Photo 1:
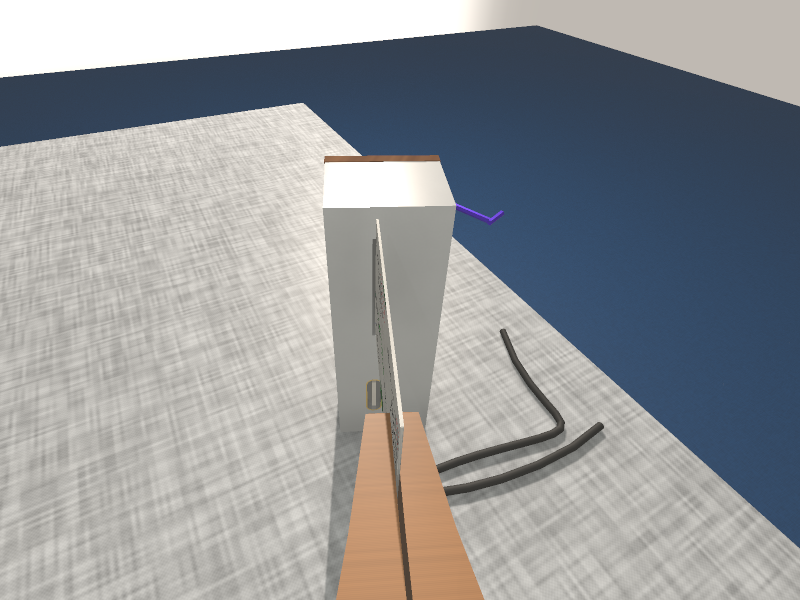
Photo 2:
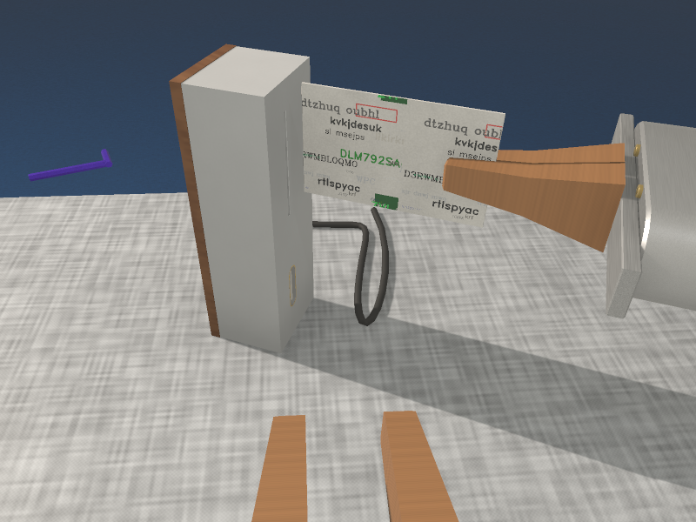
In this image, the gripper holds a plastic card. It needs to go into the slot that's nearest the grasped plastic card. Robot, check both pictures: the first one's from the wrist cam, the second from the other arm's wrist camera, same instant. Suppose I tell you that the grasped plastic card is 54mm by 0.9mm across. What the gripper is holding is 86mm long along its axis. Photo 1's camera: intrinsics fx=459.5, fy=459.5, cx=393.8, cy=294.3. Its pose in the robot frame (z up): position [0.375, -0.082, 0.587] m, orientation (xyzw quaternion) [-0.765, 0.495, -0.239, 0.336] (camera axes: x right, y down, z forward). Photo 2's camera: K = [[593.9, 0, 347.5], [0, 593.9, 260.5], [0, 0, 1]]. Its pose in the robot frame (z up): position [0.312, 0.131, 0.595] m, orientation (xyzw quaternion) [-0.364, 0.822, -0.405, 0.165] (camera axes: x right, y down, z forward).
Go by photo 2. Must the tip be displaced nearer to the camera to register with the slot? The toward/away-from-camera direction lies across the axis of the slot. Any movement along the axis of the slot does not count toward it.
no
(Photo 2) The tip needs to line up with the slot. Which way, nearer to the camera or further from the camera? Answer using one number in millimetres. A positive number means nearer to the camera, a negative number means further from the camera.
-7
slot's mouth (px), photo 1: (374, 291)
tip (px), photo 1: (376, 276)
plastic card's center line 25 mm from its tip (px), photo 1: (380, 320)
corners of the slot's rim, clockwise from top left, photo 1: (372, 240), (377, 240), (376, 334), (372, 335)
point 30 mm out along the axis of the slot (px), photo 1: (379, 342)
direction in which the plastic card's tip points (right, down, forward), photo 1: [-0.09, -0.66, 0.75]
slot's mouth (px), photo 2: (287, 166)
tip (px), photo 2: (302, 140)
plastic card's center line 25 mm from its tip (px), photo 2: (355, 149)
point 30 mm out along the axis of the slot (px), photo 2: (347, 178)
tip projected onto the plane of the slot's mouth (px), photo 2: (286, 137)
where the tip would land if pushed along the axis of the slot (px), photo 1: (375, 264)
